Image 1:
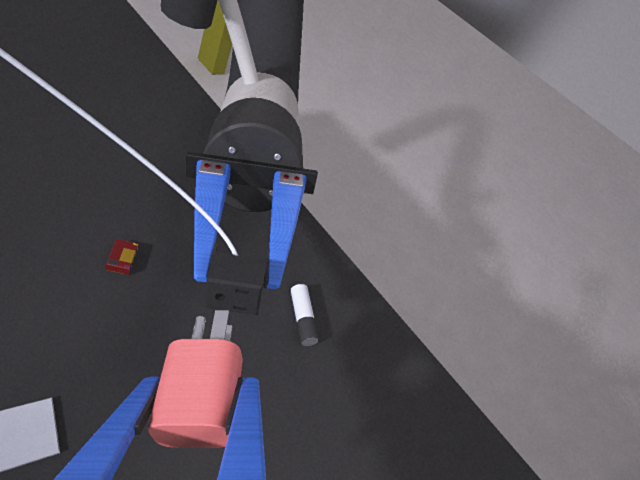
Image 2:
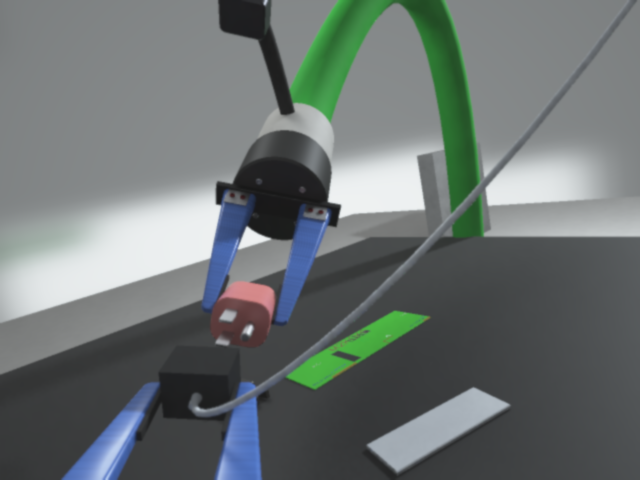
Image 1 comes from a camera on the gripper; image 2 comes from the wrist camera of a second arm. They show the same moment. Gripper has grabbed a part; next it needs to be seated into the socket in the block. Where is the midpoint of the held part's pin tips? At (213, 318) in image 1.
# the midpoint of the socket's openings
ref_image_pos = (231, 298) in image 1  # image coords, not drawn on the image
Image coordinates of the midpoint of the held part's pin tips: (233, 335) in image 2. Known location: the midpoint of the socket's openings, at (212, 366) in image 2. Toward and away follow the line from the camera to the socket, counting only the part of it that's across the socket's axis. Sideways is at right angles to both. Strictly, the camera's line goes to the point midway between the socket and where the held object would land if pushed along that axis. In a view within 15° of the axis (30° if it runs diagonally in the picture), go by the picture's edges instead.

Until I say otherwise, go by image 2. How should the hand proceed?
Swing the part's back end 9.5 degrees towards the camera, pivoting on its tip. Roll it 9.6 degrees clockwise, as seen from its back end. Shift the part 3 mm left and 7 mm away from the camera. Then guide it straight in.
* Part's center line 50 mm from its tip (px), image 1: (193, 423)
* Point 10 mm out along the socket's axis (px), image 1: (227, 312)
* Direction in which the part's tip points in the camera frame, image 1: [0.00, -0.73, 0.68]
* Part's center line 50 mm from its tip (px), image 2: (249, 305)
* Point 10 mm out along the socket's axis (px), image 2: (218, 354)
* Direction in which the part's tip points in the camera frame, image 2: [0.00, 0.15, -0.99]
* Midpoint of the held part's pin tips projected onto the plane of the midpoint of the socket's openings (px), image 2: (223, 357)
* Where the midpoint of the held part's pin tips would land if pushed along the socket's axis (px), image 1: (221, 290)

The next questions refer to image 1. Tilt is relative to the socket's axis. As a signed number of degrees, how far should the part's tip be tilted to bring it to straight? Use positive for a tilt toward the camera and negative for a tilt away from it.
-8.7°
